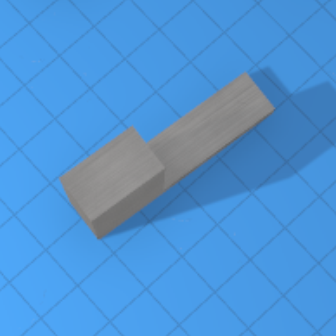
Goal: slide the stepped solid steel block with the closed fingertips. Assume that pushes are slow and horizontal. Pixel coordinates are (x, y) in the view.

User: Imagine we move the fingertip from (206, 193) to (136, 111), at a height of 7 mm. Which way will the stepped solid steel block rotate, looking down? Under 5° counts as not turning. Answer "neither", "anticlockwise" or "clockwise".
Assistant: anticlockwise
